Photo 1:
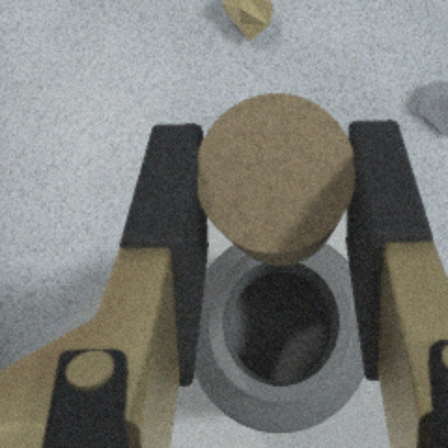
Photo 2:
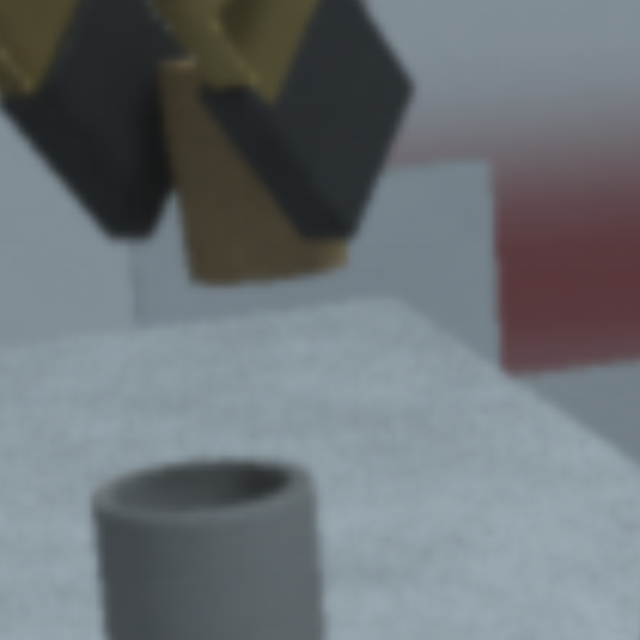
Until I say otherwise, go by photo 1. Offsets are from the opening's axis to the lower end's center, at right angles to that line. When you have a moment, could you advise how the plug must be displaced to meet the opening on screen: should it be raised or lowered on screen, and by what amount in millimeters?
Lowered, 18.9 mm
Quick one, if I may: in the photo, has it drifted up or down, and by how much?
Up, 18.9 mm
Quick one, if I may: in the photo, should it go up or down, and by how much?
Down, 18.9 mm
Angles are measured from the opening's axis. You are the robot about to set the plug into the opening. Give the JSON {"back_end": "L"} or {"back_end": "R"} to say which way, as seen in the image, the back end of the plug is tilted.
{"back_end": "L"}
